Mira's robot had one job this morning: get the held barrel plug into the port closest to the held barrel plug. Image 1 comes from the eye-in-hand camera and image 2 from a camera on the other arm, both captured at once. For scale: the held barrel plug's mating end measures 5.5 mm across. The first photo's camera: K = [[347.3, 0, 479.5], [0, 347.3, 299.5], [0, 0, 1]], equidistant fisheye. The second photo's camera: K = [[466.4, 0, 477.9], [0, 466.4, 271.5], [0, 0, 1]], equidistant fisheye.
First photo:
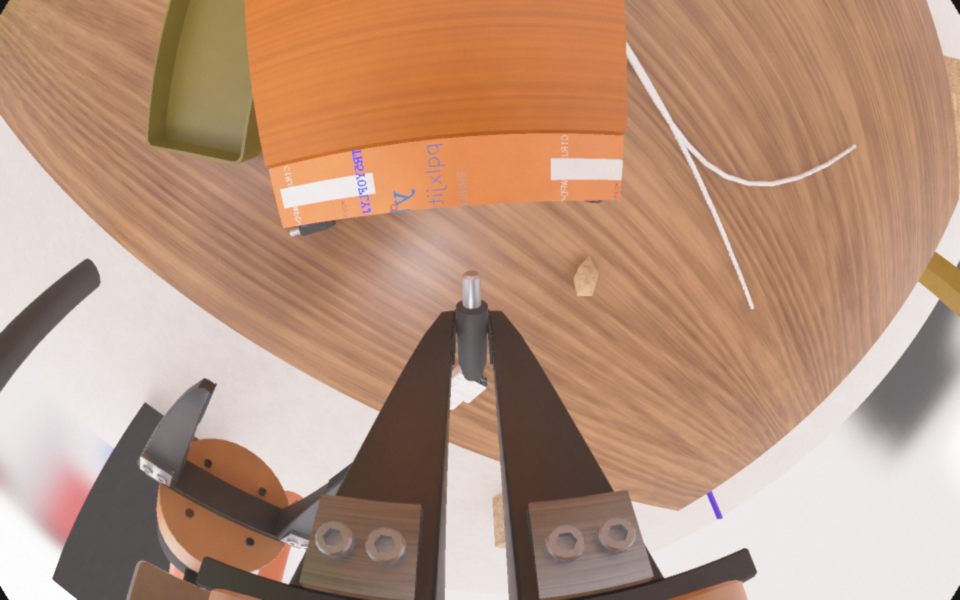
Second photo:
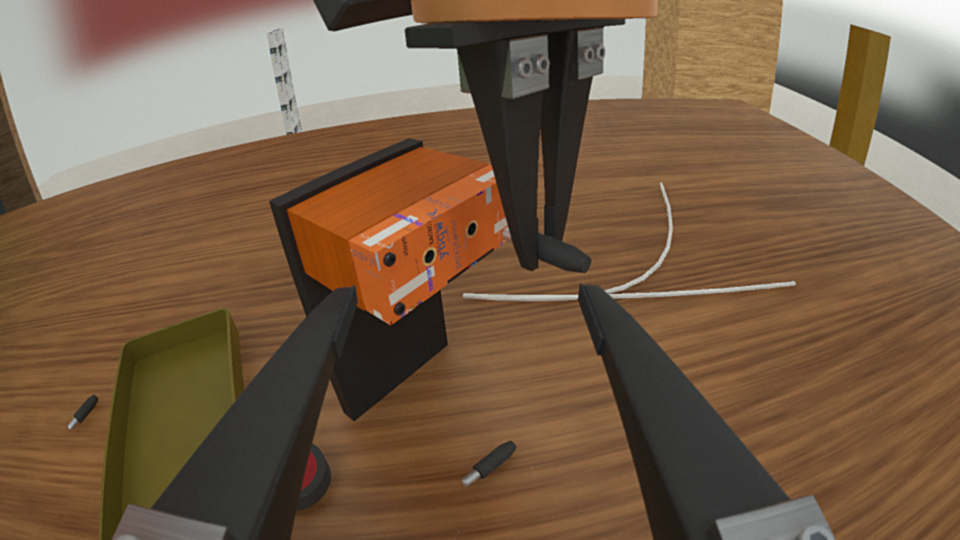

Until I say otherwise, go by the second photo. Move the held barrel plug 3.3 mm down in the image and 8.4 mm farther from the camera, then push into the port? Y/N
No. Tilt the held barrel plug's tail end 4° farther from the camera, pivoting on its leading end. Then make that move, and push it straight in.
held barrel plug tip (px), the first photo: x=471, y=273
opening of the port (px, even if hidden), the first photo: x=482, y=188
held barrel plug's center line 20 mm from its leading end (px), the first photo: x=472, y=330
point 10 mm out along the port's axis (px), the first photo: x=484, y=222
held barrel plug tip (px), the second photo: x=505, y=233
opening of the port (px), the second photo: x=471, y=229
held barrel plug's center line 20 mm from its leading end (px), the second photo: x=544, y=248
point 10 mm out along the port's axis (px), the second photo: x=489, y=235
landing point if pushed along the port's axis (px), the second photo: x=463, y=218
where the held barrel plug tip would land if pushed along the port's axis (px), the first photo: x=465, y=197
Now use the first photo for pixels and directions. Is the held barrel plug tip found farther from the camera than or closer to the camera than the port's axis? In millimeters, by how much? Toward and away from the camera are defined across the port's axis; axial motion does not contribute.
7.7 mm closer
